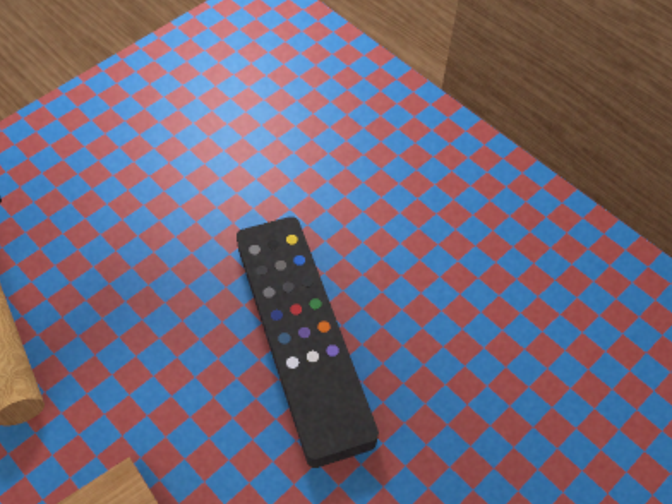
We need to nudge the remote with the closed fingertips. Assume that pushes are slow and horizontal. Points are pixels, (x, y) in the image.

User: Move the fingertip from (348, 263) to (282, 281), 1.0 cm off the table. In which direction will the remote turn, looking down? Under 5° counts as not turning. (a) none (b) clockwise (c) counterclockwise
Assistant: c
